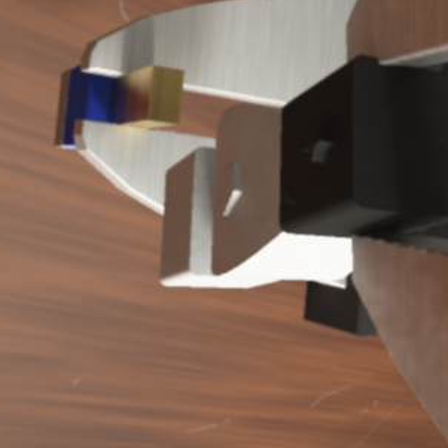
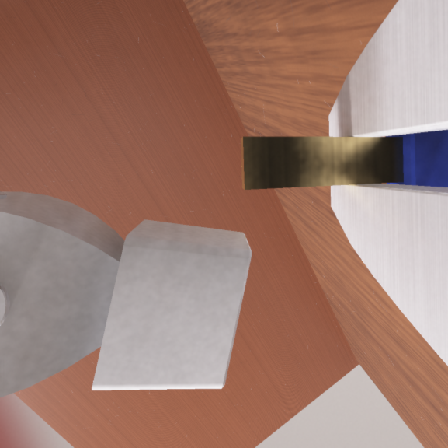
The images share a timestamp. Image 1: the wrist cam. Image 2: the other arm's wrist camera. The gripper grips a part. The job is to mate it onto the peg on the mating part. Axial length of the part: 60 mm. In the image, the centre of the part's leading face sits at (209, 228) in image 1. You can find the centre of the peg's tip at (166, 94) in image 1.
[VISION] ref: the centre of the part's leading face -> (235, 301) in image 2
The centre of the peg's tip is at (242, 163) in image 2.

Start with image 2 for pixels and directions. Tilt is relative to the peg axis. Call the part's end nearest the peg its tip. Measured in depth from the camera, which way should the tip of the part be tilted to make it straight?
Toward the camera
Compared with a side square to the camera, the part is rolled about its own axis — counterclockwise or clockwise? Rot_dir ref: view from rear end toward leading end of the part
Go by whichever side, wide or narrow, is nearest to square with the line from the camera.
clockwise
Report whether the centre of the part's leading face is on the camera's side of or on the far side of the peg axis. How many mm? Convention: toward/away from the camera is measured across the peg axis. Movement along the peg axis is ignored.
camera's side, 4.9 mm
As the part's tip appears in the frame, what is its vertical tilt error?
Tip tilted down
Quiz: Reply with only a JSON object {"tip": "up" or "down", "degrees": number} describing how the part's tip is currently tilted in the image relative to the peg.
{"tip": "down", "degrees": 13}
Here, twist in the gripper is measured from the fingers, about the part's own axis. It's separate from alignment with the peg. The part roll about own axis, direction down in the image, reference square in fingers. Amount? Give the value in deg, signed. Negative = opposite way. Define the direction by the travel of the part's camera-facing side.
9
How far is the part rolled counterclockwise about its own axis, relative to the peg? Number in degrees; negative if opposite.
-1
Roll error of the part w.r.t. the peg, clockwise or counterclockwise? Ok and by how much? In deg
clockwise, 1 degree
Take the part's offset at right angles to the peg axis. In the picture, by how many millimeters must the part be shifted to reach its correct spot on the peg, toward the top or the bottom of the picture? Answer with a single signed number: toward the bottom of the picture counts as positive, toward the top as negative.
-21.6 mm
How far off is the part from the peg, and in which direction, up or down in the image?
21.6 mm down
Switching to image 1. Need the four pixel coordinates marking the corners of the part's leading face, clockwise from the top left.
(165, 167), (254, 177), (251, 287), (158, 285)
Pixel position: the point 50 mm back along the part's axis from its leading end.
(364, 159)
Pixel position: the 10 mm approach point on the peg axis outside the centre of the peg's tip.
(185, 90)
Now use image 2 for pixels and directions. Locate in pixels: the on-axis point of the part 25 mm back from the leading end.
(27, 288)
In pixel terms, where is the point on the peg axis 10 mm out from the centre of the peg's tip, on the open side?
(176, 164)
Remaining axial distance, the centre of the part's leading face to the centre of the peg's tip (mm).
2.2 mm
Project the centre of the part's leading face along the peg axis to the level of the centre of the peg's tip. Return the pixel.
(251, 299)
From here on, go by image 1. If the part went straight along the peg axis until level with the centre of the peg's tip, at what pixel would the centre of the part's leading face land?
(204, 227)
